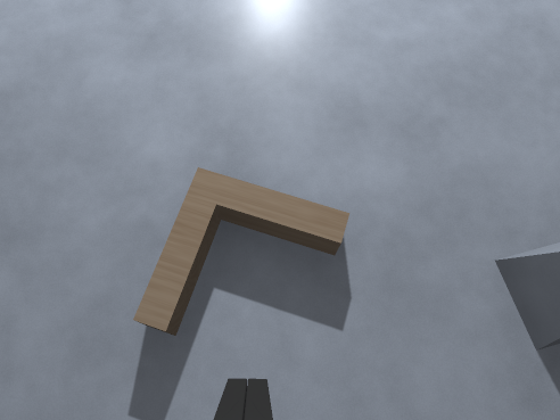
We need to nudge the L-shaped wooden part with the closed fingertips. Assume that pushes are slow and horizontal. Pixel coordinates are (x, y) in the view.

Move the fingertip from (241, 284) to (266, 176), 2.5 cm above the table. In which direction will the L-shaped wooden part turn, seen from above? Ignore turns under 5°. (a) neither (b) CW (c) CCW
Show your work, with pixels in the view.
In the view, it goes mostly up.
The center of mass is at (229, 235). Projected to the push's height, it's at (228, 230).
The push's line passes right of the center of mass.
Pushing up, right of the center of mass, turns it counterclockwise.
Answer: c
